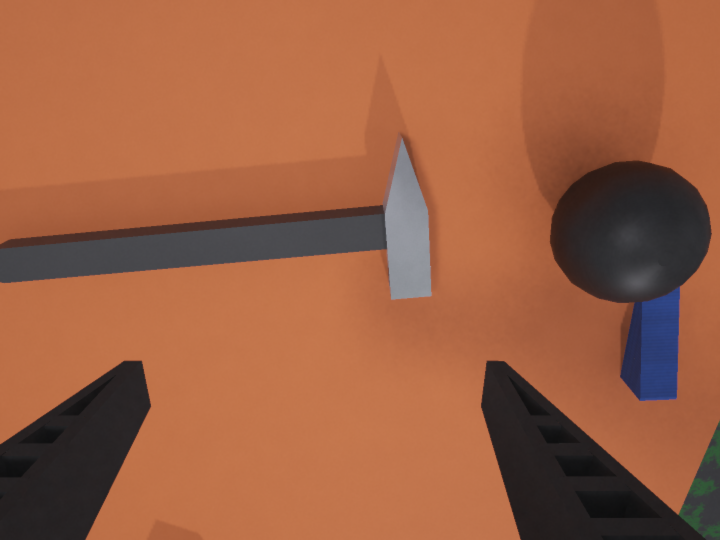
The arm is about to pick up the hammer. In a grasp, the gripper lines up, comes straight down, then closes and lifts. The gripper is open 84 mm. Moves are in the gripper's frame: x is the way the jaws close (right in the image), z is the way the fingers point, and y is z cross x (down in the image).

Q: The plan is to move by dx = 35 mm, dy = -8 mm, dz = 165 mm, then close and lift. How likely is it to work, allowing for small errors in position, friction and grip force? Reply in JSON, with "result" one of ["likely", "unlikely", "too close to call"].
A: {"result": "likely"}

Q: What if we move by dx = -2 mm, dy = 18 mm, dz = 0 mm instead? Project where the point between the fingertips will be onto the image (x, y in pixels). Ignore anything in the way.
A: (311, 440)

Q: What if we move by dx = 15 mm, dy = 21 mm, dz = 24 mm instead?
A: (370, 391)

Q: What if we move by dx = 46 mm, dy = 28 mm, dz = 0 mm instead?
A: (488, 469)

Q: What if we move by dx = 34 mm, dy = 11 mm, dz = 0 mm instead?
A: (447, 417)

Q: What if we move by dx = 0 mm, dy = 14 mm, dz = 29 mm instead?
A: (324, 364)

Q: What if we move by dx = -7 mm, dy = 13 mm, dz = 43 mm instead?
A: (306, 338)

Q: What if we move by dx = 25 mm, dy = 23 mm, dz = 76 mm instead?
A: (392, 316)
